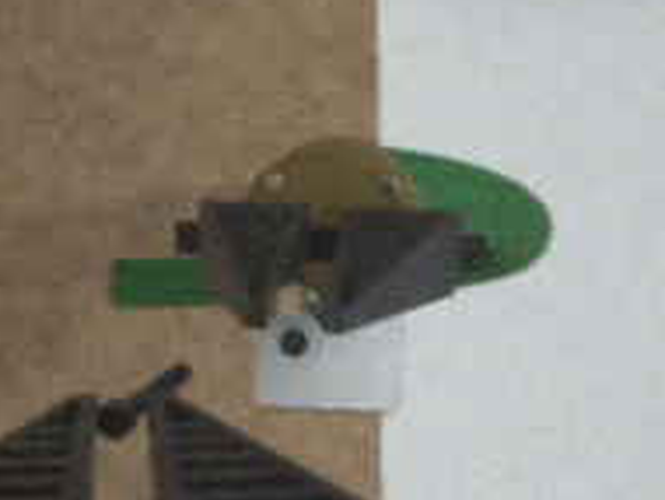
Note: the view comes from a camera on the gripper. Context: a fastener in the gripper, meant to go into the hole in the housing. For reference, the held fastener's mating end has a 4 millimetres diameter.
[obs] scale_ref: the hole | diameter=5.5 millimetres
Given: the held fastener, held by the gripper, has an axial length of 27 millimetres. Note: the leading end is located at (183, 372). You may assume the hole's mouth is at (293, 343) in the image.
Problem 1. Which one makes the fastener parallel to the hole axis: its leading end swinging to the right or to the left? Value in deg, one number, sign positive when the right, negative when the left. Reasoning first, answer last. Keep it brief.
Leading end at (183, 372)
20 mm back along its center line: (131, 408)
If it were straight, that would be at (166, 411)
The difference has a component of 36.0 px to the left
At about 6.26 px/mm, that's 36.0 / 6.26 = 5.8 mm
Its rear end leans asin(5.8 / 20) = 17° that way, so its leading end points to the right
Answer: -17
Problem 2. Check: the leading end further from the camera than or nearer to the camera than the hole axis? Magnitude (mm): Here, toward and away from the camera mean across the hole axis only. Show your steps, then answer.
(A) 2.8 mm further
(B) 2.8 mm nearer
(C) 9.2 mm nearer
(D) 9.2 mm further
Leading end at (183, 372), hole at (293, 343)
Gap along the axis ≈ 3.0 mm
Pushed straight in, it lands at (185, 367)
Its miss has a component of 48.0 px further from the camera
Scale that way ≈ 5.21 px/mm
Offset = 48.0 / 5.21 = 9.2 mm
Answer: D
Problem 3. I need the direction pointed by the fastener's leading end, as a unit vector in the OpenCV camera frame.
[0.35, -0.23, 0.91]
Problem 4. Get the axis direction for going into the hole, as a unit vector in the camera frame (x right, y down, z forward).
[0.06, -0.25, 0.97]
